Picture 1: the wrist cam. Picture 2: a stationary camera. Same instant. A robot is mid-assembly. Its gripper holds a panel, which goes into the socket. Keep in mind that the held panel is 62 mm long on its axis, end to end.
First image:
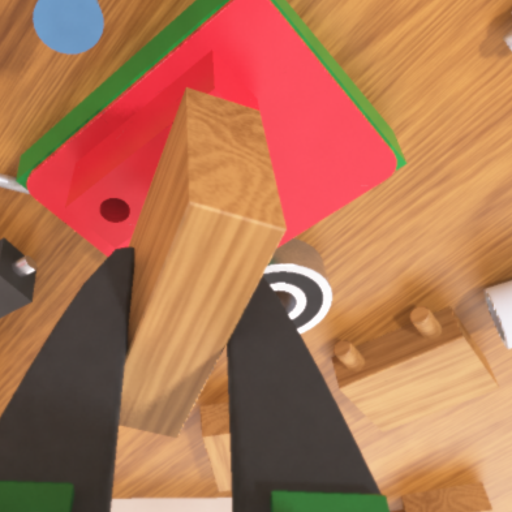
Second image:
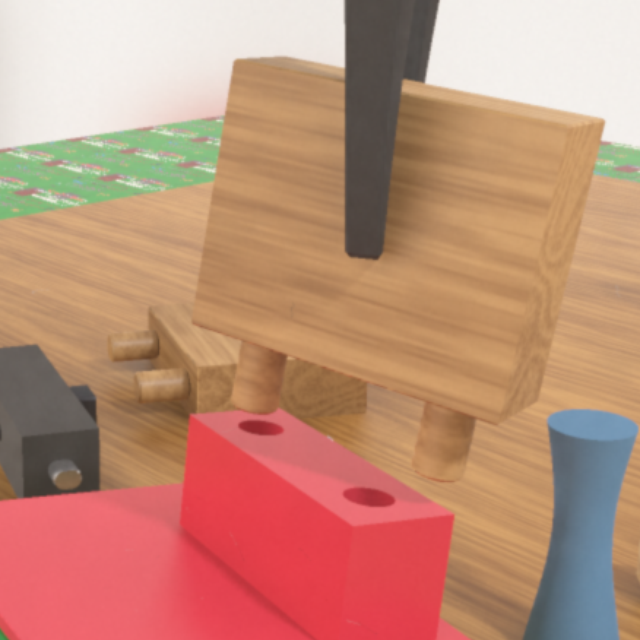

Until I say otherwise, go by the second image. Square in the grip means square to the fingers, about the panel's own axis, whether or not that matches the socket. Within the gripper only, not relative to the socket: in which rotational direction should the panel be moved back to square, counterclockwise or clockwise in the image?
Counterclockwise

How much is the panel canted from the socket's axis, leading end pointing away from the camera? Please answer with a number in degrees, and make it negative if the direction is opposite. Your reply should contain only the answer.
1

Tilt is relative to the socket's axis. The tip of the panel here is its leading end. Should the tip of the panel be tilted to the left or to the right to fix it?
The tip should be tilted to the right.

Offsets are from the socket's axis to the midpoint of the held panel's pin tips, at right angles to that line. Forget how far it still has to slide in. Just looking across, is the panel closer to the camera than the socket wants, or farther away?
closer

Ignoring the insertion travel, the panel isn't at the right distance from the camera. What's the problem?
It's too close to the camera.

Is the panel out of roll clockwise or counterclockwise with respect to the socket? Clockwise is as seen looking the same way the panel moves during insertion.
Counterclockwise

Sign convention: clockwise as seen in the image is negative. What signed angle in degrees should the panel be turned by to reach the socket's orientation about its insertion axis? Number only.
-29
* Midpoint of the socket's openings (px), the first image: (160, 175)
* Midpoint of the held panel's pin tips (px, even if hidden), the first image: (180, 173)
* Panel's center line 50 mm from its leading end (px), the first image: (182, 295)
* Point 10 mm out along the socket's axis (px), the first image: (159, 197)
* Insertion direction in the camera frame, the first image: [0.02, -0.65, 0.76]
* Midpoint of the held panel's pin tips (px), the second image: (341, 438)
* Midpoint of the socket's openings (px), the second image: (311, 460)
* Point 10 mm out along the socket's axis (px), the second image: (317, 408)
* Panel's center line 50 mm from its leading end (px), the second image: (397, 161)
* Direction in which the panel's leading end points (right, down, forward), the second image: [-0.11, 0.95, 0.30]
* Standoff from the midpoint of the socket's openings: 7.0 mm
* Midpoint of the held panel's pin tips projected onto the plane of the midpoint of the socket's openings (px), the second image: (337, 475)
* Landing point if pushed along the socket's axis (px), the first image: (181, 159)

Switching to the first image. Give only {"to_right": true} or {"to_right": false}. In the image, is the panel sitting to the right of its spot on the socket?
{"to_right": true}

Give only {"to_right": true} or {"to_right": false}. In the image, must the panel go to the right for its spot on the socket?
{"to_right": false}
